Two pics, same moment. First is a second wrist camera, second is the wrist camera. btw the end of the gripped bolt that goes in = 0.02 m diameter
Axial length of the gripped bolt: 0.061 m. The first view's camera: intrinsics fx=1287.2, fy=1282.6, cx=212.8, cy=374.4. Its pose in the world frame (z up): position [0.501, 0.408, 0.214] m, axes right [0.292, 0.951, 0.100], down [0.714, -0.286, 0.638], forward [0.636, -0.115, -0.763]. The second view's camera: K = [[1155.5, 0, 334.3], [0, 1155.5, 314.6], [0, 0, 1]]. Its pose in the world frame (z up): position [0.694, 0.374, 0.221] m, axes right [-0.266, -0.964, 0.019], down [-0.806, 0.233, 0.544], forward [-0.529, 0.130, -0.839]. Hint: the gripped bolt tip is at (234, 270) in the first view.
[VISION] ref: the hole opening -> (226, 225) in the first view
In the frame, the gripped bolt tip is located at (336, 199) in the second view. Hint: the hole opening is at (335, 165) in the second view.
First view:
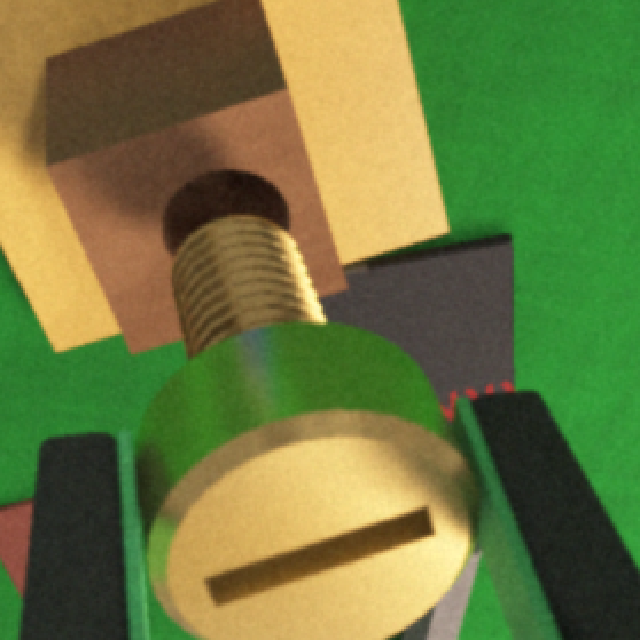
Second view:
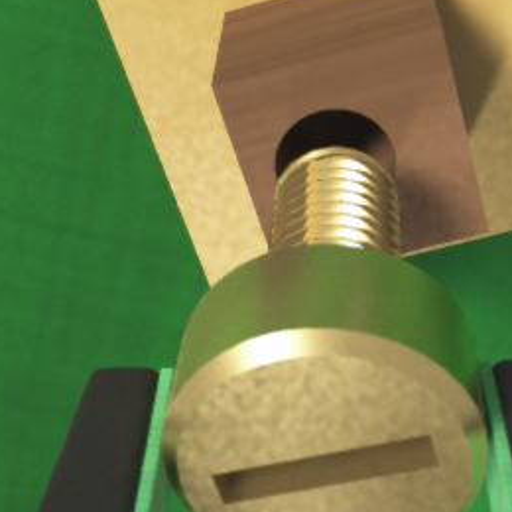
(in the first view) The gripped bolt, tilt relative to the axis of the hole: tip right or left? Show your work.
Tip at (234, 270)
50 mm back along its center line: (300, 492)
If it were straight, that would be at (282, 512)
The difference has a component of 22.0 px right
At about 8.48 px/mm, that's 22.0 / 8.48 = 2.6 mm
Its rear end leans asin(2.6 / 50) = 3° that way, so its tip points left
=> Left

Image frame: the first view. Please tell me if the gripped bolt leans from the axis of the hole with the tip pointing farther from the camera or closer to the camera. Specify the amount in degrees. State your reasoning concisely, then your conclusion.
If it were straight, the gripped bolt would be seen about 36° from end-on
It's seen about 33° from end-on
Its rear end leans 36 - 33 = 3° closer to the camera, so its tip points farther from the camera
=> 3° farther
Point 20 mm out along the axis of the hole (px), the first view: (240, 301)
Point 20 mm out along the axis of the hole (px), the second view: (337, 223)
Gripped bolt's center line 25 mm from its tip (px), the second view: (332, 291)
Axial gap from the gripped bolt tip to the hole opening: 12.2 mm
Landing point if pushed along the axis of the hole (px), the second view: (335, 165)
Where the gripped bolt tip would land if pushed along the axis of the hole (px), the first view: (226, 225)

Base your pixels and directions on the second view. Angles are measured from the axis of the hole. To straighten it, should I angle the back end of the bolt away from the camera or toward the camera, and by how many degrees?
Toward the camera, 3 degrees

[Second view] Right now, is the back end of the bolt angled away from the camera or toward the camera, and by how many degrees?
Away from the camera, 3 degrees
